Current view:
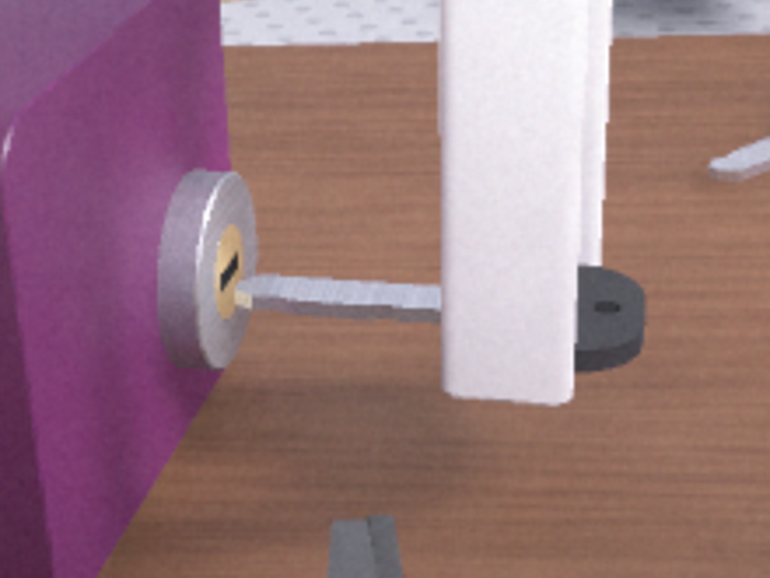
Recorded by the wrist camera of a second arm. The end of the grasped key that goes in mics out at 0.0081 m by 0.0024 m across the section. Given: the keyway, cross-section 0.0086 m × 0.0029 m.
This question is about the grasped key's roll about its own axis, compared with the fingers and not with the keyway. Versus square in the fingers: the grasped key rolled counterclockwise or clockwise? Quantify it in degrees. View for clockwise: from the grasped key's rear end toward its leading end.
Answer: Hard to tell from this view: somewhere between 18° clockwise and 12° counterclockwise. A closer look or another angle would help.
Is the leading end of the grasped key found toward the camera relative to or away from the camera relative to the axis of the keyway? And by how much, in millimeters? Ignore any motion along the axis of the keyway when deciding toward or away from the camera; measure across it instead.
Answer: away, 2 mm
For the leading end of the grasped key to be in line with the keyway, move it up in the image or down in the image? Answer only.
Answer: up
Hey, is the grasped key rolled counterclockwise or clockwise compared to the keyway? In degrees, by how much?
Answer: Hard to tell from this view: somewhere between 10° clockwise and 20° counterclockwise. I'd look again from closer, or from another side.
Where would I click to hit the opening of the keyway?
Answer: [229, 271]
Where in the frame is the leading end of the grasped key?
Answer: [236, 292]
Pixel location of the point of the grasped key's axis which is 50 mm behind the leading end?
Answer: [579, 316]
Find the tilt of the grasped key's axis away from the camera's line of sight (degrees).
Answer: 77°
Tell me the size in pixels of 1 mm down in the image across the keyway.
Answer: 6.8
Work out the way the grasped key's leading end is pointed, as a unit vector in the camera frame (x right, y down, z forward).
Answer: [-0.97, -0.07, 0.22]
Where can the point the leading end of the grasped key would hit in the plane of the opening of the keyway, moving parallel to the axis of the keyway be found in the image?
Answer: [230, 292]
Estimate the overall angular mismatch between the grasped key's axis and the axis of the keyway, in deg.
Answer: 4°
